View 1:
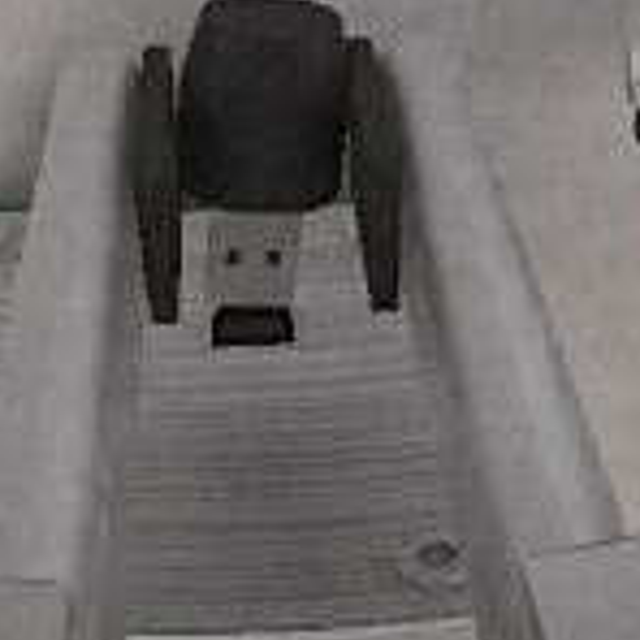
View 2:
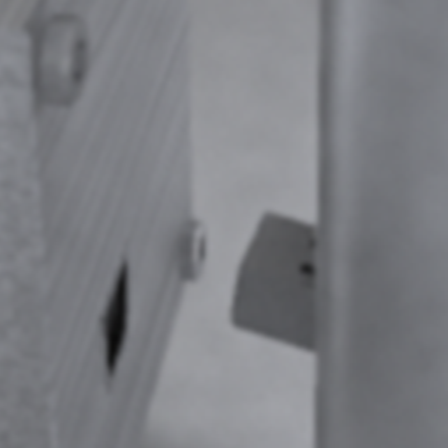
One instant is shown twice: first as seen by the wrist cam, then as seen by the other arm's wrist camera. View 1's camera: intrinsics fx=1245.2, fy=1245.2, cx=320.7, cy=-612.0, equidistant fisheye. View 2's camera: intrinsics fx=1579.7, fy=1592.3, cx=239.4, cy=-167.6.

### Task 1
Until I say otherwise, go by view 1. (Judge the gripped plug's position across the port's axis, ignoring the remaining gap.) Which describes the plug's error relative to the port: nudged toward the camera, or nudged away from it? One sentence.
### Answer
It's nudged toward the camera.

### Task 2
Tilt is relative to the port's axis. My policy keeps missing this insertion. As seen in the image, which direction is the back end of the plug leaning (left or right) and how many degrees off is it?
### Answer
Right, 8 degrees

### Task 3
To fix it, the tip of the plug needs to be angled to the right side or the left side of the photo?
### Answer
It needs to be angled to the right side.

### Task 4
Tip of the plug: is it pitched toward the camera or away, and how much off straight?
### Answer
Toward, 9°

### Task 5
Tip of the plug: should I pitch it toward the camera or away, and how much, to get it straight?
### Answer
Away, 9°

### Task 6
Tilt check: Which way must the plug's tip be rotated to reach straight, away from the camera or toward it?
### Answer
The tip must be rotated 9° away from the camera.
